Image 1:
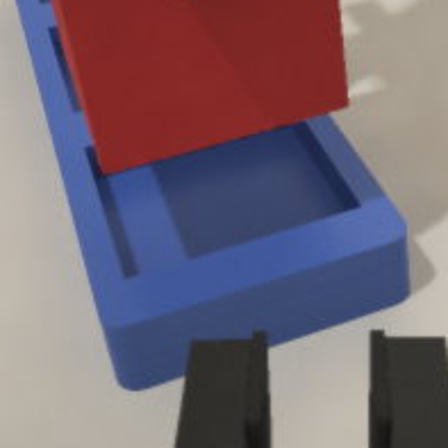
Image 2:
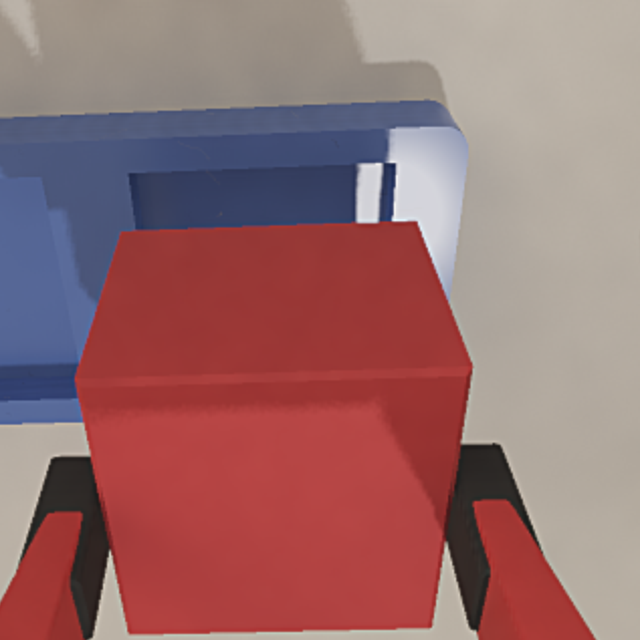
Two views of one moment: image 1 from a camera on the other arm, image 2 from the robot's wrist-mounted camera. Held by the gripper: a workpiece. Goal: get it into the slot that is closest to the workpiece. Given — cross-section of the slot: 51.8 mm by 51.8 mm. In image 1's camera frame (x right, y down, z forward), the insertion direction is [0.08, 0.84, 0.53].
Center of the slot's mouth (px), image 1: (215, 175)
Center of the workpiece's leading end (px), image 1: (199, 83)
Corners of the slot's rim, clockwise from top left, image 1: (84, 147), (286, 93), (362, 206), (124, 279)
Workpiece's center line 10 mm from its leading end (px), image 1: (191, 43)
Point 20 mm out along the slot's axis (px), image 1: (201, 101)
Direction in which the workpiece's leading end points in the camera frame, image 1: [0.08, 0.84, 0.53]
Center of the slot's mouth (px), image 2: (265, 291)
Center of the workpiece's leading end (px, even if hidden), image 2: (271, 351)
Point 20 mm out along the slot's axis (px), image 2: (266, 338)
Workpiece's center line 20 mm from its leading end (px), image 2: (273, 412)
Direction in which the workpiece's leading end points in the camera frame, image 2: [0.01, -0.64, 0.77]
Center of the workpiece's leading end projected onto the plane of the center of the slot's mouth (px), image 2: (269, 290)
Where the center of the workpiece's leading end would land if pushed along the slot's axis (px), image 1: (216, 177)
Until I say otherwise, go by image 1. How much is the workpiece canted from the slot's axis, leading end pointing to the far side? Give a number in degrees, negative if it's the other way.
0
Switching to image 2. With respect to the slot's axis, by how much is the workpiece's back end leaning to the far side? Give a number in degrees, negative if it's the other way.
0
